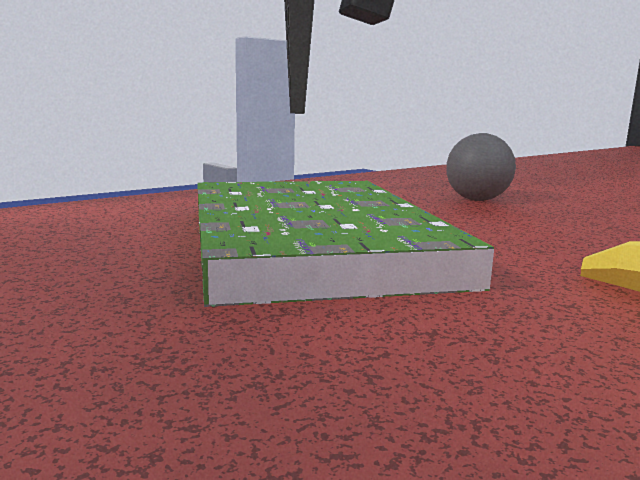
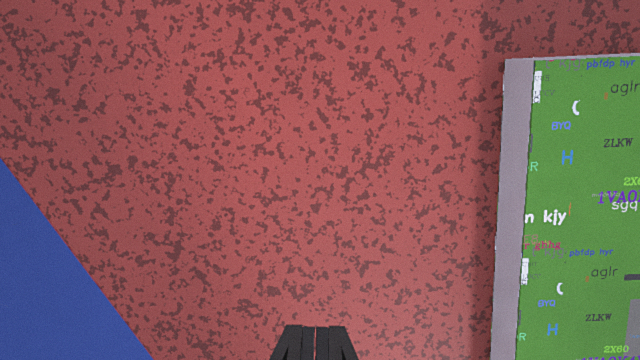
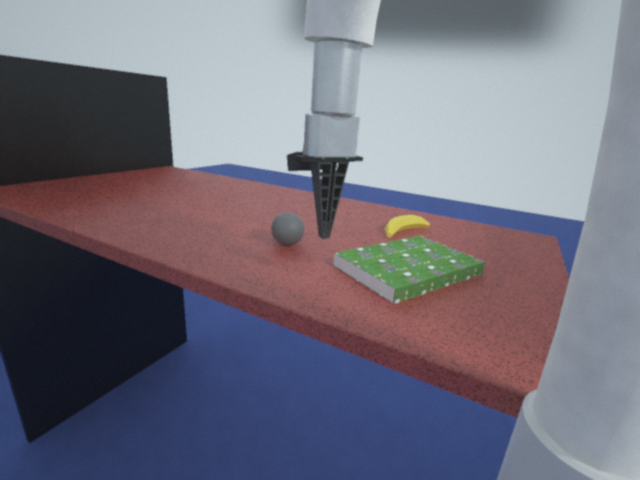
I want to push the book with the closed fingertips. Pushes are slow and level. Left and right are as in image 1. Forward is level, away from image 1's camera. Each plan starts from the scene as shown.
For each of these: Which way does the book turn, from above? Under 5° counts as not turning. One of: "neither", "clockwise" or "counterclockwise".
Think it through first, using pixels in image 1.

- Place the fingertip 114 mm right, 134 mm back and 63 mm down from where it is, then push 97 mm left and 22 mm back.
Center of mass: (311, 224)
Path: (461, 224) to (314, 228)
Looking along the push, its line passes 1 mm right of the center of mass.
That leaves almost no lever to turn it.
Answer: neither

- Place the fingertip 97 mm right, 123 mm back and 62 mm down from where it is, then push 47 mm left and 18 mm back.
Center of mass: (311, 224)
Path: (432, 217) to (364, 222)
Looking along the push, its line passes 2 mm right of the center of mass.
That leaves almost no lever to turn it.
Answer: neither
